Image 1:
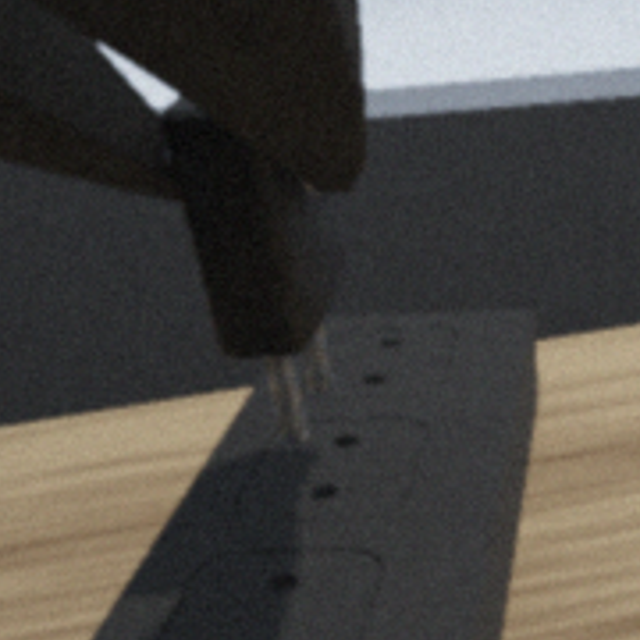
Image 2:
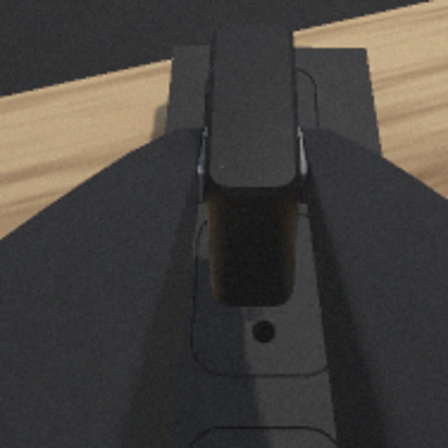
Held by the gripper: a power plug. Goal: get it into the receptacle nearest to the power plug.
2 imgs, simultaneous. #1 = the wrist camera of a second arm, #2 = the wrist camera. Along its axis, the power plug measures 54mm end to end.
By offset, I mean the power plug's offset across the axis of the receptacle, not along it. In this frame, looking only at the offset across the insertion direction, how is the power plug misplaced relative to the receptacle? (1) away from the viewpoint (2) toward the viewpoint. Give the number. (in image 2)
2
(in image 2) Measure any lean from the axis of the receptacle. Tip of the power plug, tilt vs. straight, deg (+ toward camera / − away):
-2°
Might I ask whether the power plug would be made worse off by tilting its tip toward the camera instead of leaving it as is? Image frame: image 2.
No
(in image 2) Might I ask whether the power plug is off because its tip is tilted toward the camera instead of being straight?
No
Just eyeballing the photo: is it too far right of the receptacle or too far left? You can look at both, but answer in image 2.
It's too far left.
